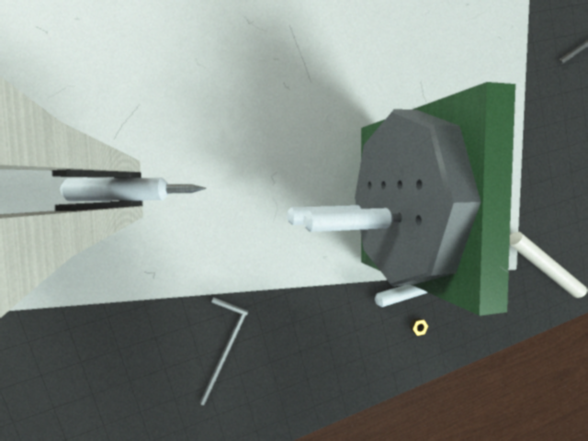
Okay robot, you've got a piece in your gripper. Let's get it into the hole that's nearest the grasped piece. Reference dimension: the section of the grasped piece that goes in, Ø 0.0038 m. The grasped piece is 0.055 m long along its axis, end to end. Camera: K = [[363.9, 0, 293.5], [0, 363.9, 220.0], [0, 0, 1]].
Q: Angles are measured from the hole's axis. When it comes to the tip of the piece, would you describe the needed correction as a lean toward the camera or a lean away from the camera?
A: Away
